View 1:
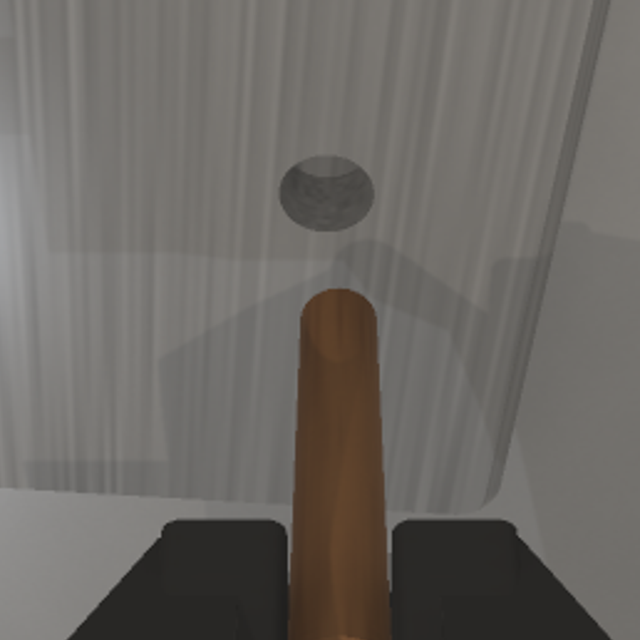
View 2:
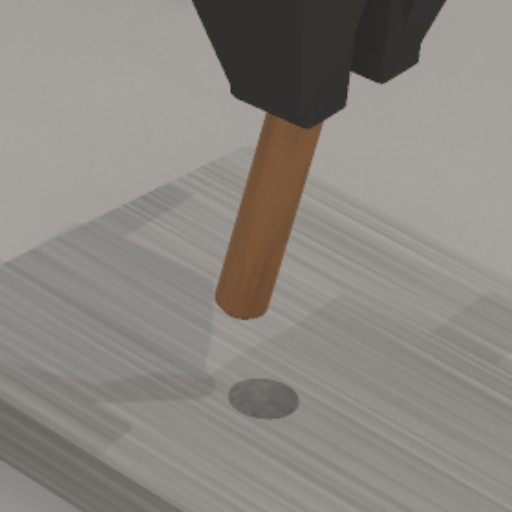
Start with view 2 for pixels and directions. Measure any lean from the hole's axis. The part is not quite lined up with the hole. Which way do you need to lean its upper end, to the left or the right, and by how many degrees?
To the left, 8°
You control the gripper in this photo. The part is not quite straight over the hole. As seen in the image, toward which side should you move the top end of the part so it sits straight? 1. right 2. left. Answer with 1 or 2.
2
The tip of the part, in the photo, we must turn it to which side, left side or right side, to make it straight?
right
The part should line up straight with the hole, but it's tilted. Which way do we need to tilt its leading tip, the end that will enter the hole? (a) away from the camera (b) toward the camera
b
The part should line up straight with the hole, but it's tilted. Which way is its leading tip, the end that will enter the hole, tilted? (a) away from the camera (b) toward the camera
a
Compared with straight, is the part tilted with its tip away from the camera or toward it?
It's tilted with its tip away from the camera.
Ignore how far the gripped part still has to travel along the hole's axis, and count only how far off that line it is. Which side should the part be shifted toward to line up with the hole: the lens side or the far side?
the lens side
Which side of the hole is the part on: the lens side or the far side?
the far side
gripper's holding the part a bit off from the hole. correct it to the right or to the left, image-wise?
to the right
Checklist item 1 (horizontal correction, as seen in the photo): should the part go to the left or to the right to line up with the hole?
Right
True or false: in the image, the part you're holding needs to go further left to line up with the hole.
False
